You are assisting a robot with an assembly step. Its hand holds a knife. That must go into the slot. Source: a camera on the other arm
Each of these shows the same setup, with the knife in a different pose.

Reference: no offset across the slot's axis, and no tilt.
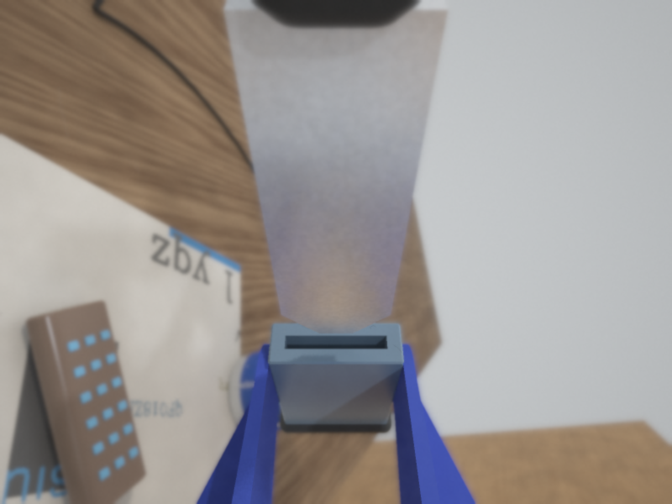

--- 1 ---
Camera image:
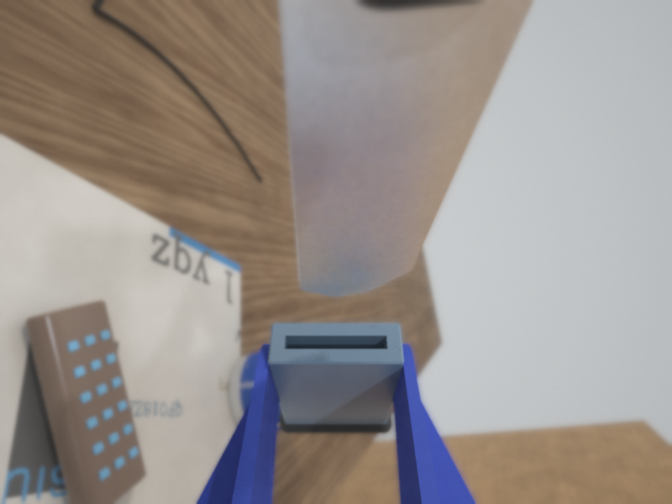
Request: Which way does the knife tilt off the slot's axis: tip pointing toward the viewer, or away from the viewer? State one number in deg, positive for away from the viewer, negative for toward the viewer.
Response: 11
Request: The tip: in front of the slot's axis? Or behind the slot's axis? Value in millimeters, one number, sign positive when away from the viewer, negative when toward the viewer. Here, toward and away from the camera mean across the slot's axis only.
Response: 5
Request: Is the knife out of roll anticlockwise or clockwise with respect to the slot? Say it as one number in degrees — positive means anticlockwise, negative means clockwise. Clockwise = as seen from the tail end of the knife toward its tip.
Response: 12
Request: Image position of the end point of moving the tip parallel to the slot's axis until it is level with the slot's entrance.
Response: (350, 321)
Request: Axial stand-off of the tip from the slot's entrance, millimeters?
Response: 12 mm

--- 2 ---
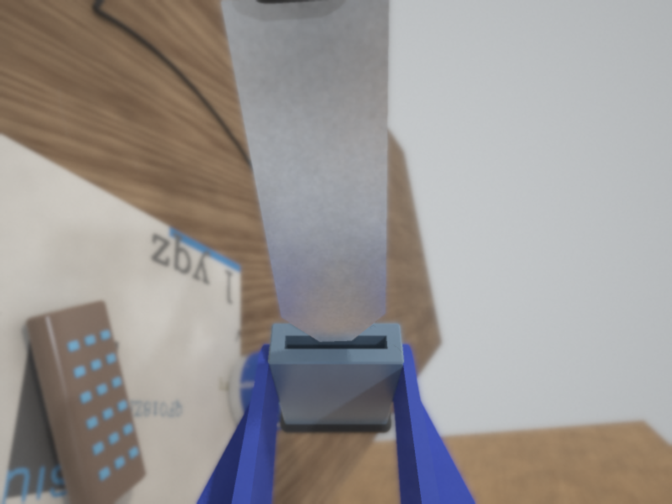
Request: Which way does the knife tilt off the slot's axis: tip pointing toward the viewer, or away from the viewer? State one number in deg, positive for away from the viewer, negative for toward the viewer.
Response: -14
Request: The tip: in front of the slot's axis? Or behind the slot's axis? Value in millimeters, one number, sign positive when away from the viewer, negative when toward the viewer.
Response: 0
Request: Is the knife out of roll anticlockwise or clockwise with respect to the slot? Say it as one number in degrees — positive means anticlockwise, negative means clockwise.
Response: 0
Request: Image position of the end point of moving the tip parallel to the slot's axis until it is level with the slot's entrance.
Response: (335, 342)
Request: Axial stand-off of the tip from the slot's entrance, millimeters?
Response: 1 mm

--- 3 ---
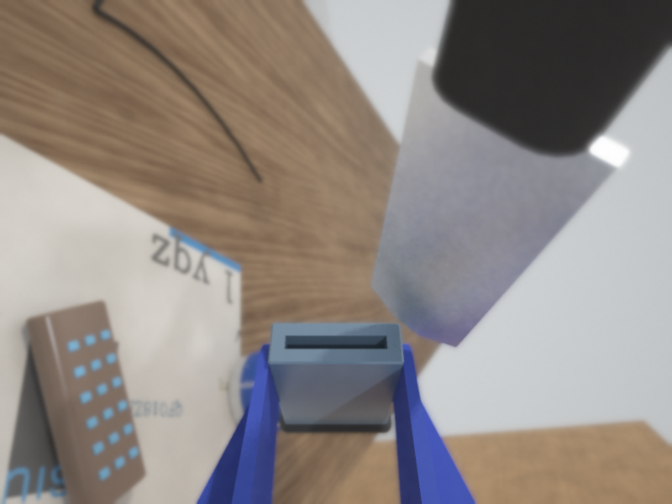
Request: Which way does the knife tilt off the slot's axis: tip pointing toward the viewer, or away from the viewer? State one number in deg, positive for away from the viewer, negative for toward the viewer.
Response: 10
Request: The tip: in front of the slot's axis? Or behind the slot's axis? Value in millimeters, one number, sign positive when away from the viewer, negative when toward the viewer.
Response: 6
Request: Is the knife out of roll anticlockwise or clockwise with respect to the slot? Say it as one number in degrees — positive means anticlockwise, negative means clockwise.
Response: -39
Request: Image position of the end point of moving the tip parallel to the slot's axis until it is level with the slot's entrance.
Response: (408, 326)
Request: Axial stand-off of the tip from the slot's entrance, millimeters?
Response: 1 mm

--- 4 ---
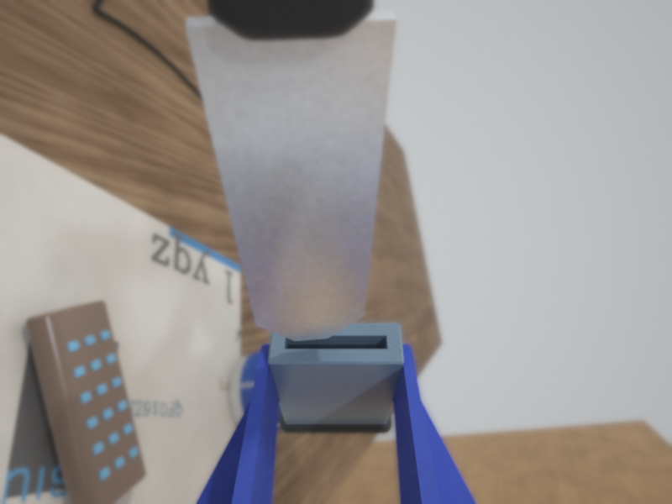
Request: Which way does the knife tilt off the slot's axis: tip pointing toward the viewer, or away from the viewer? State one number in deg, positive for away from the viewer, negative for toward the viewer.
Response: -2
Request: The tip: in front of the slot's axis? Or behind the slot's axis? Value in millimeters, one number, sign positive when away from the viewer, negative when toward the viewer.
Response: 0
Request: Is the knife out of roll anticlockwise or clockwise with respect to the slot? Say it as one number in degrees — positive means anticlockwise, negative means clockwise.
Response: 6
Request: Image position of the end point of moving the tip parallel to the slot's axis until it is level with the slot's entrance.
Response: (311, 344)
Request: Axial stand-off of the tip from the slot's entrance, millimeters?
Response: 3 mm

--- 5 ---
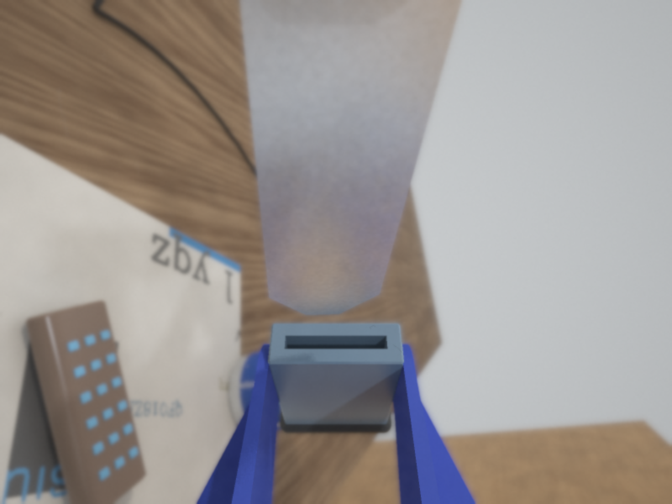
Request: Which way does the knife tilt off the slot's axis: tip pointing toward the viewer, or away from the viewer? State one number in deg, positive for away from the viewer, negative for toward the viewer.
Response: 2
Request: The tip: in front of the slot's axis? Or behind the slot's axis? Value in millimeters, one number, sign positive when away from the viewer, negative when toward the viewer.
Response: 2
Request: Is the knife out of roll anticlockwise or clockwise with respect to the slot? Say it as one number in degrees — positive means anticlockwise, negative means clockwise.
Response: 4
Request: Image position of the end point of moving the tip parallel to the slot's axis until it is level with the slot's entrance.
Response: (323, 332)
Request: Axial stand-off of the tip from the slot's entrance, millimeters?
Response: 8 mm

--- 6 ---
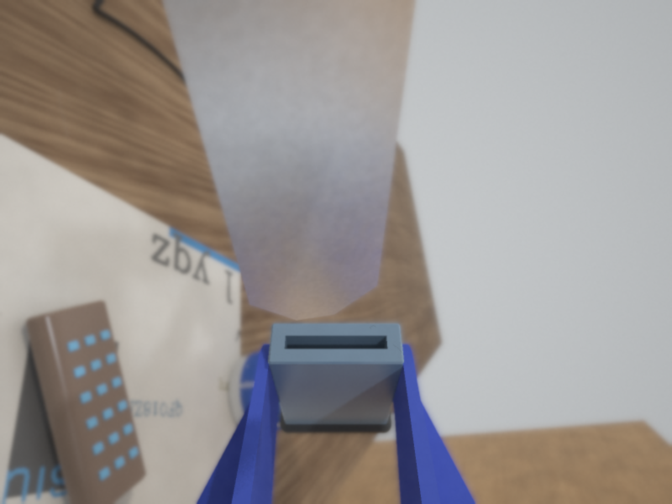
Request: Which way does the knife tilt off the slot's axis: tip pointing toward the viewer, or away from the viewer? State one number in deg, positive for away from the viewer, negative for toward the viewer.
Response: 0
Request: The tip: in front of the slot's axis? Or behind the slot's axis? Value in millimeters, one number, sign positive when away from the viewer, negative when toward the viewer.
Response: -4
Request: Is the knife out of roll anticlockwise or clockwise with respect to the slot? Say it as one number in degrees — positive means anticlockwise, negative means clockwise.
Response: 10
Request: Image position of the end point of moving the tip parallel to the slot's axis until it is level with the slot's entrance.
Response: (318, 359)
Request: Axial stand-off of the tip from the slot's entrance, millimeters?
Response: 18 mm

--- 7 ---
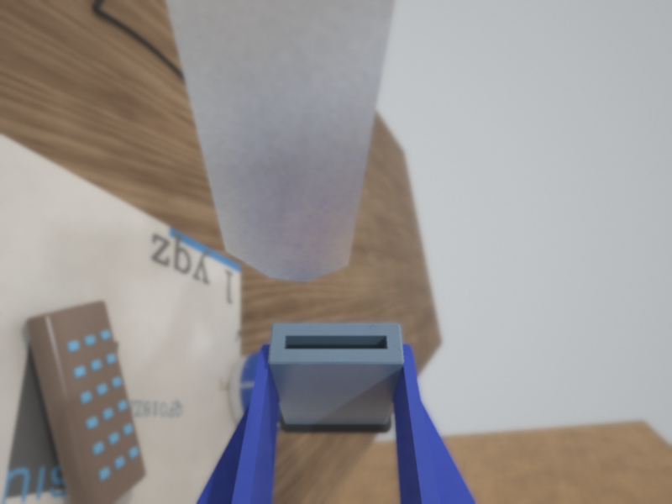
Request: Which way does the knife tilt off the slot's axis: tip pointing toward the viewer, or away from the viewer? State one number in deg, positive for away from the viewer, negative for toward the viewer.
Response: 5
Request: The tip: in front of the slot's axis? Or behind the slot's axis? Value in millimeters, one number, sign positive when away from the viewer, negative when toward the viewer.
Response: 4
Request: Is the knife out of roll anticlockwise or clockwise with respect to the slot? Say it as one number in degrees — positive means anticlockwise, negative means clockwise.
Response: -5
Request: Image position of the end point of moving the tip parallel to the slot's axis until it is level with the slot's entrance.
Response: (296, 327)
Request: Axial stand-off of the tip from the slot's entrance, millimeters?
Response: 19 mm
